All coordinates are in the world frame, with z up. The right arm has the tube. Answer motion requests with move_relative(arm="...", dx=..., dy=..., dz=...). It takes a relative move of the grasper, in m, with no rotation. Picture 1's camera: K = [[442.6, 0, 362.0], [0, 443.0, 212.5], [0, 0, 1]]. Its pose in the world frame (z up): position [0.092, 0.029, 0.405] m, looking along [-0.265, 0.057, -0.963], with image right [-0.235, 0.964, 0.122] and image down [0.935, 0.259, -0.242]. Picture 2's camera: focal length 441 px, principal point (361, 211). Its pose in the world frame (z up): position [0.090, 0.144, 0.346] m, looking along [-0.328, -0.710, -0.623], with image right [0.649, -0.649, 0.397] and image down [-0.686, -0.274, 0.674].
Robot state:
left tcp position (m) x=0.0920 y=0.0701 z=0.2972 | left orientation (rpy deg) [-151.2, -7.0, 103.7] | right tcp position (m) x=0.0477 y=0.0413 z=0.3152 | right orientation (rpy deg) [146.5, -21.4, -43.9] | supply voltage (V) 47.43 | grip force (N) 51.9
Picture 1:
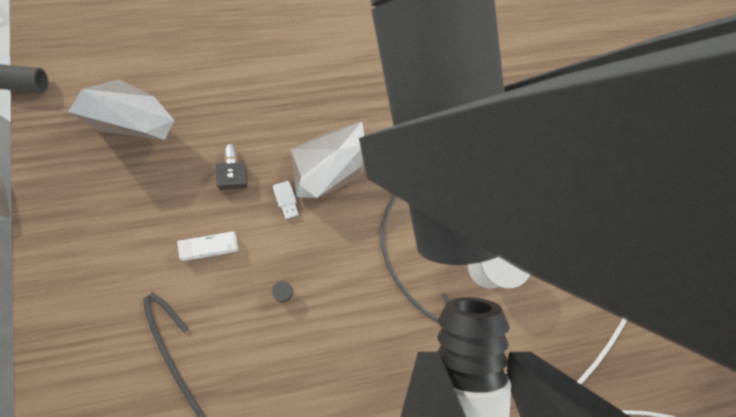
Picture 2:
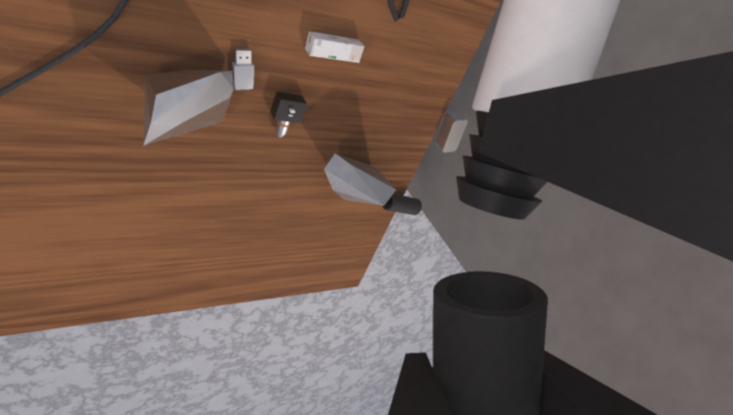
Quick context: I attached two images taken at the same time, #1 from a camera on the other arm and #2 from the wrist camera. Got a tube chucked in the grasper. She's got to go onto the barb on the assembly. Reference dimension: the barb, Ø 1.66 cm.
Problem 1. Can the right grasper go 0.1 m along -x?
move_relative(arm="right", dx=-0.1000, dy=0.0000, dz=0.0000)
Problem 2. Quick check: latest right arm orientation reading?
[146.5, -21.4, -43.9]
